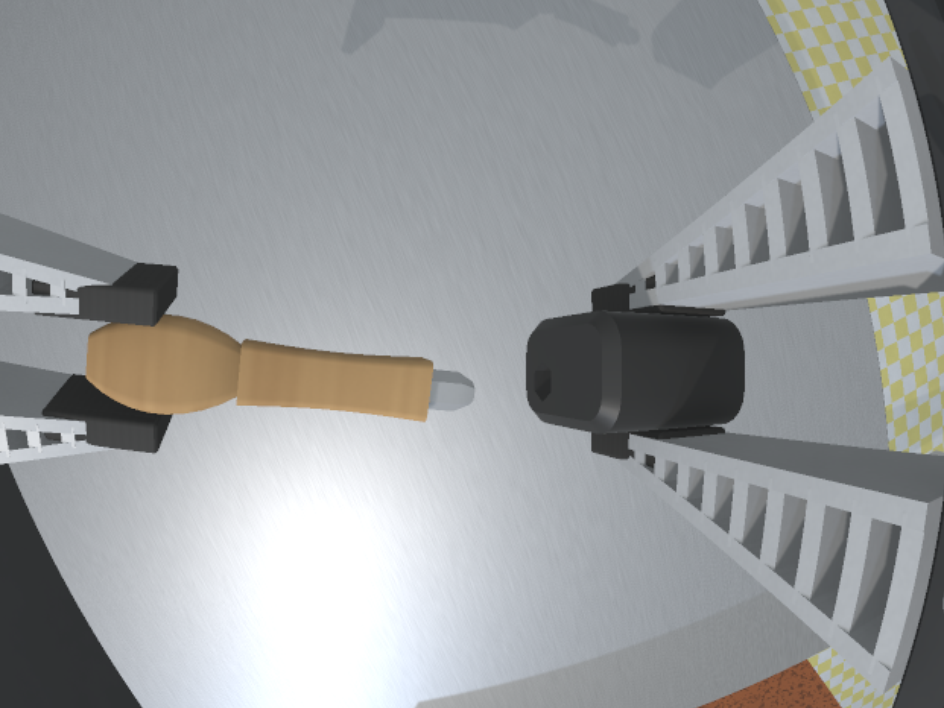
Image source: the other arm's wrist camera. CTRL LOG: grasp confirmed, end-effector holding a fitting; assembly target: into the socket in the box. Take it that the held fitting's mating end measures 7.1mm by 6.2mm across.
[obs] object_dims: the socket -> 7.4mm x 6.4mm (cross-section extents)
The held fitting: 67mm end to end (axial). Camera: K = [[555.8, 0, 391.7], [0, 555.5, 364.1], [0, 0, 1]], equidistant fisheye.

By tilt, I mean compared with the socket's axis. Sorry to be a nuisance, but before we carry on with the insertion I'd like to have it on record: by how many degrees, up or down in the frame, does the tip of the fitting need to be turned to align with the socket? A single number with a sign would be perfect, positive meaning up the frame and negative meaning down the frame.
+6°
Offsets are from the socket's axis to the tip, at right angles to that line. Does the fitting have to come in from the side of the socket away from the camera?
Yes
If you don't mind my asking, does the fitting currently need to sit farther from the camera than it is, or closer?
closer
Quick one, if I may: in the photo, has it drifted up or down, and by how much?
Down, 1.9 mm
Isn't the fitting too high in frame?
No
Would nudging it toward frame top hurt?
No
